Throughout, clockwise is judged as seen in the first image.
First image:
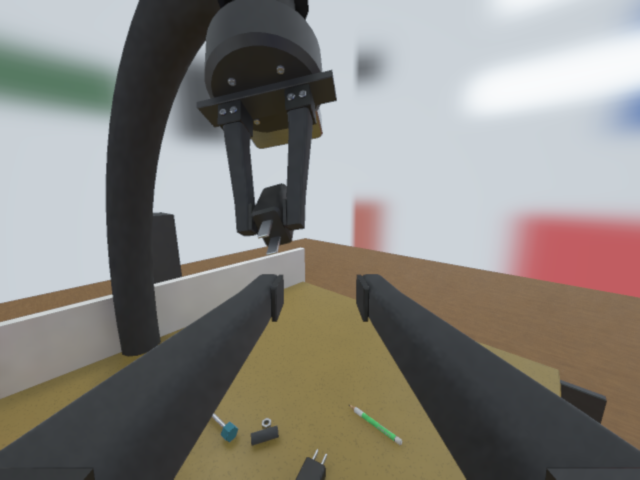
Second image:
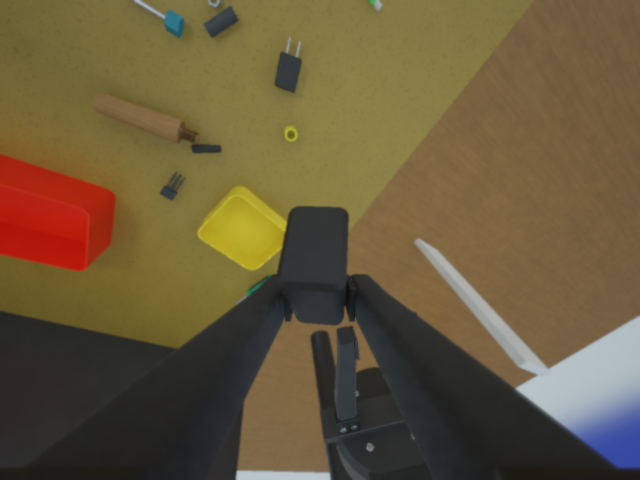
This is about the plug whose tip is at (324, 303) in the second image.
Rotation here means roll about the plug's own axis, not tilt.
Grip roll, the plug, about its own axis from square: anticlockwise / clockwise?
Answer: anticlockwise
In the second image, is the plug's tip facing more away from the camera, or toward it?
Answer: away
